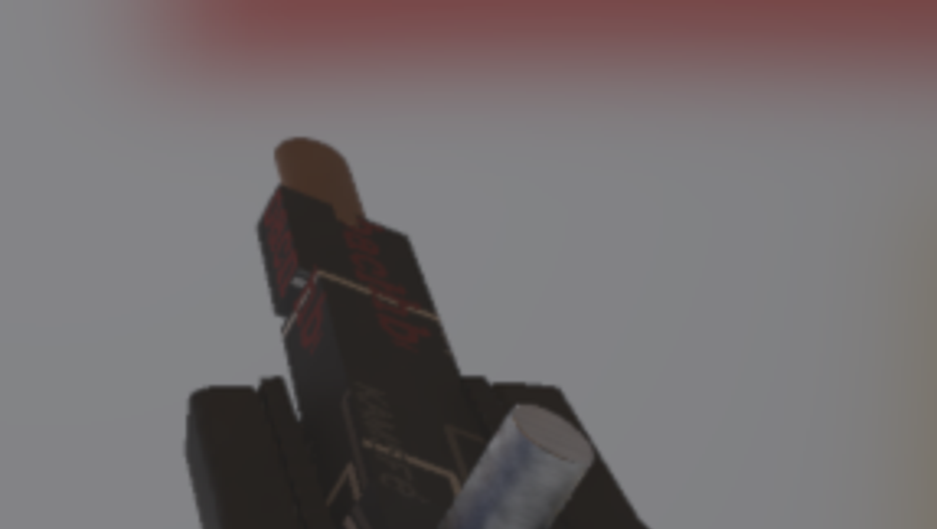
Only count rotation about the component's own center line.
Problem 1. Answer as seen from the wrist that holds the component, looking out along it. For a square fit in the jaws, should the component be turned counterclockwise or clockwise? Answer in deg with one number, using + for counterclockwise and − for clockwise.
21
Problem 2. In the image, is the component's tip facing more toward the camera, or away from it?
away
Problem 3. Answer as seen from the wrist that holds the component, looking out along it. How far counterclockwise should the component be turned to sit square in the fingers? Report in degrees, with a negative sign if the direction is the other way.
21
